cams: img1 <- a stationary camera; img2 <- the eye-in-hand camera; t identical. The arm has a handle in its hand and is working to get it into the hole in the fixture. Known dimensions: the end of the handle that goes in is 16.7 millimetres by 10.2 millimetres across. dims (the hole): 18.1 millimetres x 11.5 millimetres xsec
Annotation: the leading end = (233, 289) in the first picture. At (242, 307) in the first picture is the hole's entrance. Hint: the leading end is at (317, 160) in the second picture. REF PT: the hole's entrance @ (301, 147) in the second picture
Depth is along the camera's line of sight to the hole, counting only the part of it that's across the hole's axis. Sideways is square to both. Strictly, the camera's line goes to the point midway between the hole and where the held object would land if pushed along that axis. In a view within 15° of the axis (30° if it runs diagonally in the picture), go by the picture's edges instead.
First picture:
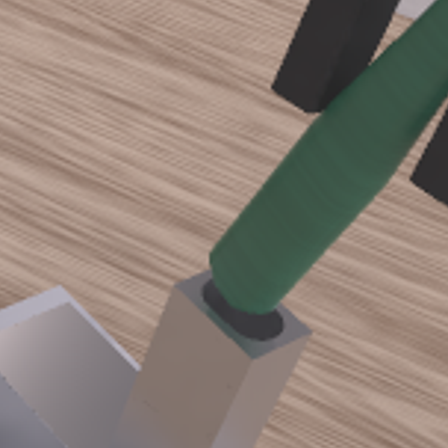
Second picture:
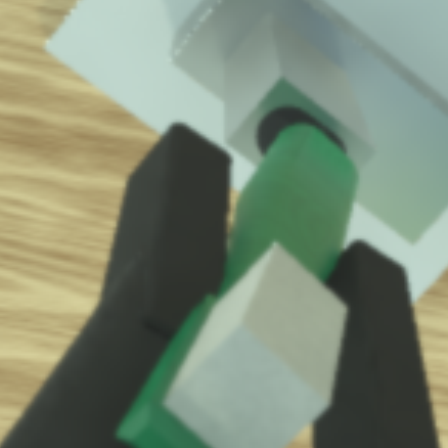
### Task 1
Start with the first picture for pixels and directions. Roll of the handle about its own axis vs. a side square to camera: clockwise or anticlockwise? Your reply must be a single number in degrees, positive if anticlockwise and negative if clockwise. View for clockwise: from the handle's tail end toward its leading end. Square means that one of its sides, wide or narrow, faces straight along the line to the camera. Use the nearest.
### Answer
-22
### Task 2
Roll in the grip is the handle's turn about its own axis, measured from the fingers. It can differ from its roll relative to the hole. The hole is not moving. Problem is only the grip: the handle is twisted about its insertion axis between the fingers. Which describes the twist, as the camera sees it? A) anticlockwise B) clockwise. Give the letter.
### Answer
B
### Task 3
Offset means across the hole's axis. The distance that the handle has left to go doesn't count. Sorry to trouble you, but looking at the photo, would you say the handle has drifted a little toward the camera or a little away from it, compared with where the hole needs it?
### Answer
away
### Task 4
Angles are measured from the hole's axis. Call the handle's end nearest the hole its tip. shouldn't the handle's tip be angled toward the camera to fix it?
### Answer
yes
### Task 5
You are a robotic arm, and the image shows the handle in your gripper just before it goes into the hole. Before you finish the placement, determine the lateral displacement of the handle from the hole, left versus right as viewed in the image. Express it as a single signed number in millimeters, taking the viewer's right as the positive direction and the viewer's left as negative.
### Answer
-3.0 mm
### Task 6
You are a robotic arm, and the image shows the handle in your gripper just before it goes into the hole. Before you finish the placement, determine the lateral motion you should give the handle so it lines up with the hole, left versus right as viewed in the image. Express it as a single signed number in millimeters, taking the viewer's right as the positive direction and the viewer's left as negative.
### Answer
+3.0 mm
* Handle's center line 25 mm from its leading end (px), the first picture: (298, 212)
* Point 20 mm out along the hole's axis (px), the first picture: (277, 231)
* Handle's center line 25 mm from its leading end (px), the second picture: (303, 194)
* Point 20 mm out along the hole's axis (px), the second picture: (310, 189)
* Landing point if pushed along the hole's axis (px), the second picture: (316, 156)
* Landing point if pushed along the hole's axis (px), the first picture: (229, 298)
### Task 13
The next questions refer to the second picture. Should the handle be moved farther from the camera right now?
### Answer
No
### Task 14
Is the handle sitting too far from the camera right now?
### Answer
Yes
